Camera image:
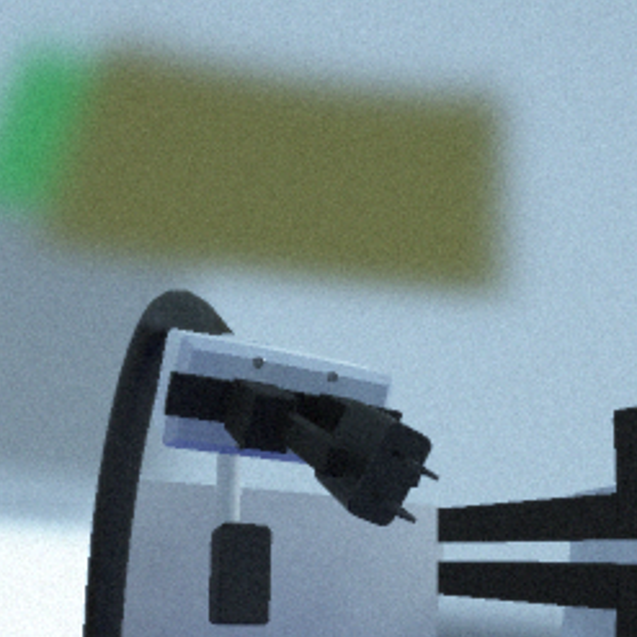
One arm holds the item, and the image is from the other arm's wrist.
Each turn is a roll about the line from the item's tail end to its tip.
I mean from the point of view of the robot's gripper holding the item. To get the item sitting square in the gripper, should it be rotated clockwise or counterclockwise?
Clockwise
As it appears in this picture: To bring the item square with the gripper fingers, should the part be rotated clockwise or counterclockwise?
Counterclockwise
